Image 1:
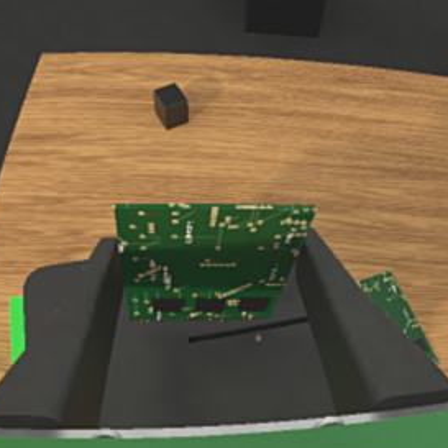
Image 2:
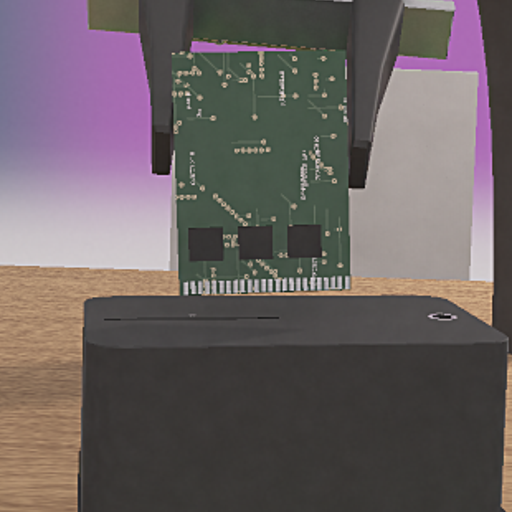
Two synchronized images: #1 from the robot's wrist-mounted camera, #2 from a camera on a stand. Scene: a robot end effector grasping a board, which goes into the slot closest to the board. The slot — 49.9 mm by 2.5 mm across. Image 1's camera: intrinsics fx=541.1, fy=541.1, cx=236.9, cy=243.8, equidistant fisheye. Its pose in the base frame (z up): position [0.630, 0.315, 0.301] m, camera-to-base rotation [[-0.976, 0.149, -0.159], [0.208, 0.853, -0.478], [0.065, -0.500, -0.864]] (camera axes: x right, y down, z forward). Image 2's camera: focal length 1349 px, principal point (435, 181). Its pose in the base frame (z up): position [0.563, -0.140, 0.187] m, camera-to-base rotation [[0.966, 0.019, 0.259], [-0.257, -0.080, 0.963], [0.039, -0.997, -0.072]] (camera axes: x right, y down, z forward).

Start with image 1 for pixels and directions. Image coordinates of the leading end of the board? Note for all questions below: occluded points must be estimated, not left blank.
(199, 319)
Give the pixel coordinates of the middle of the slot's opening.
(256, 328)
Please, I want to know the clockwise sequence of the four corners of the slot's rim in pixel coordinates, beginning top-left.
(187, 337), (319, 313), (321, 319), (189, 343)
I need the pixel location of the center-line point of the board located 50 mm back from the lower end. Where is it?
(210, 246)
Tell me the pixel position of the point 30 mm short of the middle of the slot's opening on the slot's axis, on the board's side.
(265, 294)
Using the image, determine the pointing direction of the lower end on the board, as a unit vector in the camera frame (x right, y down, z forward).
[-0.12, 0.51, 0.85]
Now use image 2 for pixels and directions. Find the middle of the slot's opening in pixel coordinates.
(193, 318)
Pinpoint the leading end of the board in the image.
(265, 292)
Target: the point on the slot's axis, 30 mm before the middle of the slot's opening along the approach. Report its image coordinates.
(196, 215)
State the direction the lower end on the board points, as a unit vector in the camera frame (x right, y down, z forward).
[0.02, 1.00, 0.09]
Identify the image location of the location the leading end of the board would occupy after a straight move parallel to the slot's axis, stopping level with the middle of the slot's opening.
(264, 320)
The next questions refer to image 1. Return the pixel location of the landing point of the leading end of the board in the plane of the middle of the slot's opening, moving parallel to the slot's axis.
(199, 327)
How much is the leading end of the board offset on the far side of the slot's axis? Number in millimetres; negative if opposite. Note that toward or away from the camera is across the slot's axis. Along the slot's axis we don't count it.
-2.6
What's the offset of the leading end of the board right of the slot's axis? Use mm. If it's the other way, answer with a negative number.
-20.3
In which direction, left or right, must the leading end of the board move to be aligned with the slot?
right
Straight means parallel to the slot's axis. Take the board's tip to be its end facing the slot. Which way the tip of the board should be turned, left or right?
It should be turned to the right.
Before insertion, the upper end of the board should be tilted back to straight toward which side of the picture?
Left
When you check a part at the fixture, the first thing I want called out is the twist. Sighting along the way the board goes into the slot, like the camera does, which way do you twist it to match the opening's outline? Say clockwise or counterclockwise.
counterclockwise
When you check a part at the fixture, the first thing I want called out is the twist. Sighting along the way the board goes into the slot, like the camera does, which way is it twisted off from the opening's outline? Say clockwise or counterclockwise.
clockwise
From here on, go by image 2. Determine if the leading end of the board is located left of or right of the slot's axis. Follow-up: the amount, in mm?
right, 20.4 mm
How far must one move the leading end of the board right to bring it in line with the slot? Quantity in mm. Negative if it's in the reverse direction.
-20.4
